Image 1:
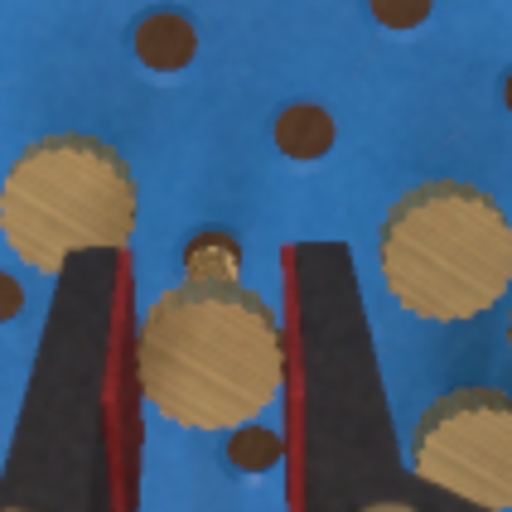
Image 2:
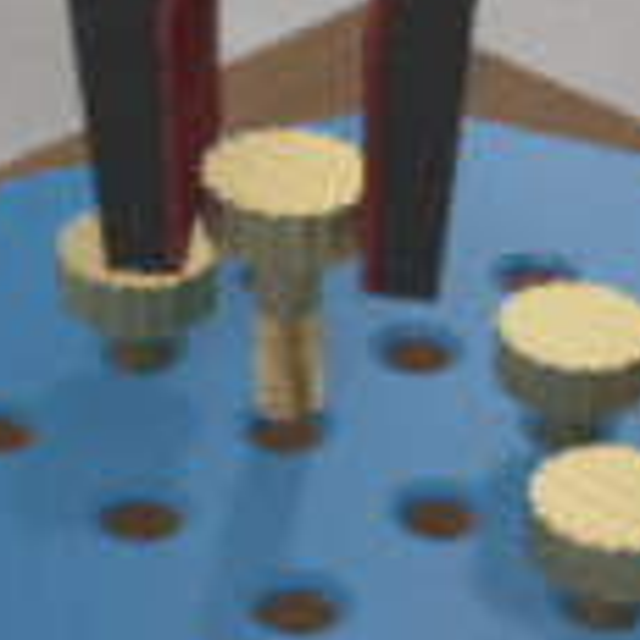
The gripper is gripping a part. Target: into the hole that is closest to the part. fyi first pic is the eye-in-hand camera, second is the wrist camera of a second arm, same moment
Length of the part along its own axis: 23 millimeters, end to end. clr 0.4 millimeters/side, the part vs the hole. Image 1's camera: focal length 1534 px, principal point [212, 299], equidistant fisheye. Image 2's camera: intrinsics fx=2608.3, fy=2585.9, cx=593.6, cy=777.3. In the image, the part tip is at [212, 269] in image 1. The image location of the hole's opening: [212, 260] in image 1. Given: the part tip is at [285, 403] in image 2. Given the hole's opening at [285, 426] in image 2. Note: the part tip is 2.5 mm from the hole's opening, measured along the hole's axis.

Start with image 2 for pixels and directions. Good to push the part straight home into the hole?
Yes. It's lined up and straight, so slide it straight in.
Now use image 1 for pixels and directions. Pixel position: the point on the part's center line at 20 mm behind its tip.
[210, 351]
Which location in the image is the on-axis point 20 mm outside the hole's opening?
[210, 340]
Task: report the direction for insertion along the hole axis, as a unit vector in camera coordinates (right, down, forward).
[0.01, -0.42, 0.91]
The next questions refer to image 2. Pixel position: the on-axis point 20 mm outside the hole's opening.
[286, 231]
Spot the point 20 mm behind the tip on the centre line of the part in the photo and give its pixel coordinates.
[287, 205]
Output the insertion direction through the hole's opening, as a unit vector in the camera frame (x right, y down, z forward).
[-0.09, 0.74, 0.67]
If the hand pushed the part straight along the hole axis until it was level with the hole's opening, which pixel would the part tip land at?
[285, 426]
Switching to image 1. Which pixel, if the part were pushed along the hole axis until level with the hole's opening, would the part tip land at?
[212, 260]
